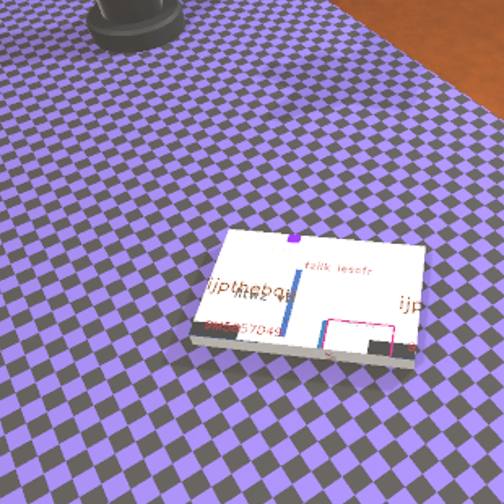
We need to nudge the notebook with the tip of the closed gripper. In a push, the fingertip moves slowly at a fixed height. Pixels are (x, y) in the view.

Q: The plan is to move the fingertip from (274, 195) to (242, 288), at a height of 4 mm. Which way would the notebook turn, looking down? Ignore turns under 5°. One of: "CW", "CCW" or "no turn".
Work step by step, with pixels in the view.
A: In the view, it goes mostly down.
The center of mass is at (314, 293).
The push's line passes left of the center of mass.
Pushing down, left of the center of mass, turns it counterclockwise.
Answer: CCW
